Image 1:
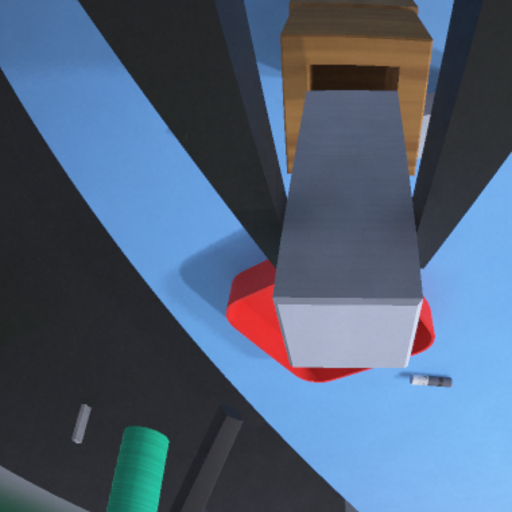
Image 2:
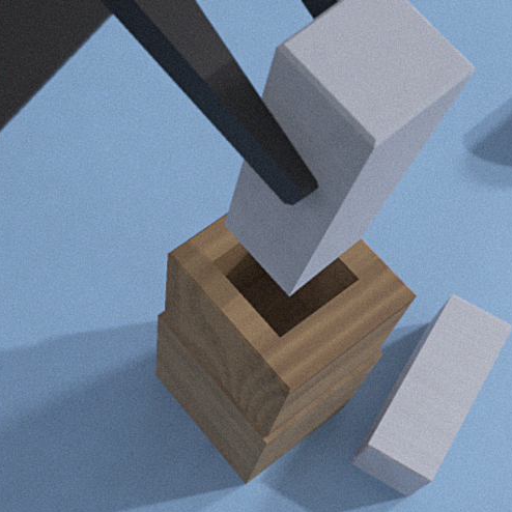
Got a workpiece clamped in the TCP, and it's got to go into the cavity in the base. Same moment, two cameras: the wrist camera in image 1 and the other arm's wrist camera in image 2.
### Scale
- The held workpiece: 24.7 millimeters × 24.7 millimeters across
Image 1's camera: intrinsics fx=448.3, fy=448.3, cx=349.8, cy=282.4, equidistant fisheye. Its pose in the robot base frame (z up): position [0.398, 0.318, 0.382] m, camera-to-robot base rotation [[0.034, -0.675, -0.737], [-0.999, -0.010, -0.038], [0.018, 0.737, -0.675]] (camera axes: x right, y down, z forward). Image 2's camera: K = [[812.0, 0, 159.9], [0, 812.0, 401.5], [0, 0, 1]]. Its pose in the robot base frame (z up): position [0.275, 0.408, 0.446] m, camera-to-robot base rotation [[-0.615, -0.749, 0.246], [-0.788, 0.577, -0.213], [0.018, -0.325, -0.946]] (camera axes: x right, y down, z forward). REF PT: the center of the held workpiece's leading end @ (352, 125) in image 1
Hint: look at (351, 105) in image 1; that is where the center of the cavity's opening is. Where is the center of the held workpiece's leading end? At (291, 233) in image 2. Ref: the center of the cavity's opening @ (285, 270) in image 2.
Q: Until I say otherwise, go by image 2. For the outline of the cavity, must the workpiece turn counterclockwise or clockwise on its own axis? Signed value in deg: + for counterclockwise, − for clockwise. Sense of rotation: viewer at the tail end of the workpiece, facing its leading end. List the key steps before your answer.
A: Across its leading end, its midline runs from (262, 201) to (322, 266)
Matched to the cavity, that would run from (263, 200) to (320, 267)
So it's rolled about 2° counterclockwise
=> -2

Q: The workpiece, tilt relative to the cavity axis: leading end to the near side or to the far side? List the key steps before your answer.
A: Leading end at (291, 233)
50 mm back along its center line: (345, 121)
If it were straight, that would be at (335, 101)
The difference has a component of 15.9 px to the near side
At about 4.19 px/mm, that's 15.9 / 4.19 = 3.8 mm
Its tail end leans asin(3.8 / 50) = 4° that way, so its leading end points to the far side
=> far side

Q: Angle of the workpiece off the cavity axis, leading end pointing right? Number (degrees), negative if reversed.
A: -4

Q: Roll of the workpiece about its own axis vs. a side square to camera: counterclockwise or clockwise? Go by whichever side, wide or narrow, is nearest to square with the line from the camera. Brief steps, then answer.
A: Across its leading end, its midline runs from (262, 201) to (322, 266)
Square to the camera, that would run from (251, 214) to (332, 252)
So it's rolled about 24° clockwise
=> clockwise

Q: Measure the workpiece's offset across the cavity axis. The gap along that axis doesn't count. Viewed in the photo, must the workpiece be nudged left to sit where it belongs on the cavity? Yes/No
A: No

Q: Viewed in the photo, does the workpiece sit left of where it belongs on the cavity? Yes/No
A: Yes
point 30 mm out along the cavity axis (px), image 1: (354, 152)
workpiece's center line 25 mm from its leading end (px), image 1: (351, 180)
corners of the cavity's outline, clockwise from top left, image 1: (306, 64), (399, 66), (392, 144), (308, 143)
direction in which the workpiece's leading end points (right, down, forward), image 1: [0.01, -0.80, 0.60]
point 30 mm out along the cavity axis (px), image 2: (306, 210)
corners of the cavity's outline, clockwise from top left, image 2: (212, 261), (290, 206), (359, 279), (280, 337)
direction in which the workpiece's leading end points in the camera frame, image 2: [-0.05, 0.23, 0.97]
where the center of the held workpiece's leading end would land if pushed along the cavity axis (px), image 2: (280, 266)
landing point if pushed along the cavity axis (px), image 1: (351, 101)
